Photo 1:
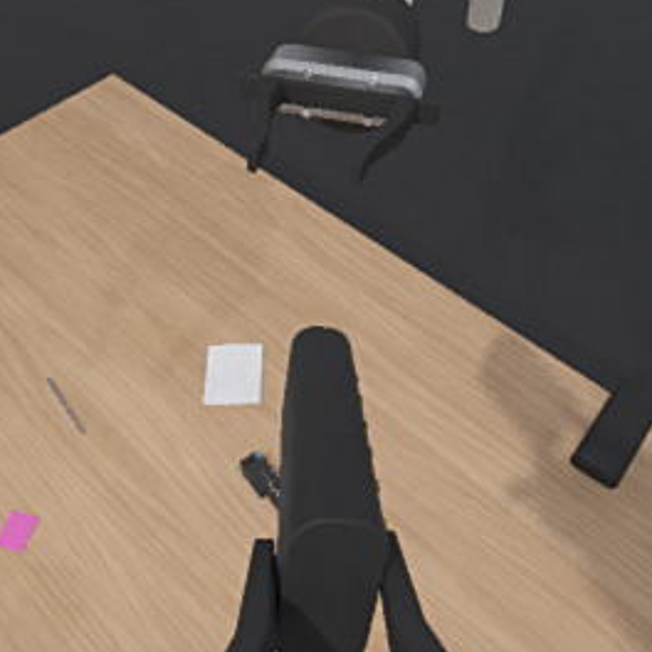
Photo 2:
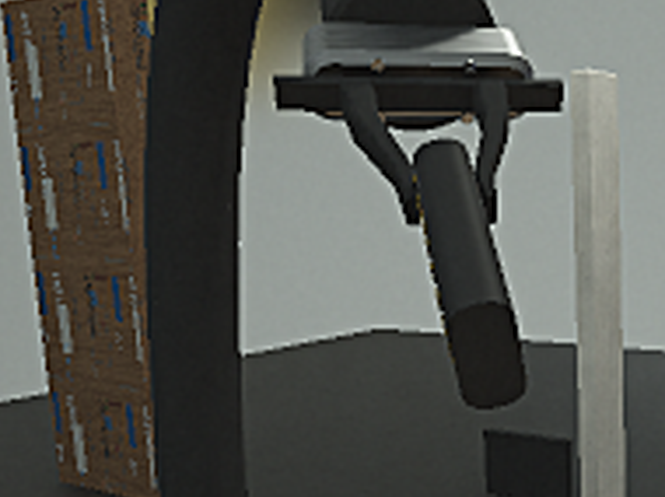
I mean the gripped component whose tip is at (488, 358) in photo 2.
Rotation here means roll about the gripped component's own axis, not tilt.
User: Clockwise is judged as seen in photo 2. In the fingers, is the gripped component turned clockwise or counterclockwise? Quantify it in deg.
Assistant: counterclockwise, 11°

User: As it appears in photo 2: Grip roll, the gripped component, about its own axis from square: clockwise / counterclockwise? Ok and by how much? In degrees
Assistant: counterclockwise, 11°

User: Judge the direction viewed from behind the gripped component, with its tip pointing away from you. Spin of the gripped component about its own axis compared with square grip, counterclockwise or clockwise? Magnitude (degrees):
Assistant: clockwise, 11°

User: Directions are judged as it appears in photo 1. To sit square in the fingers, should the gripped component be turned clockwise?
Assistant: no
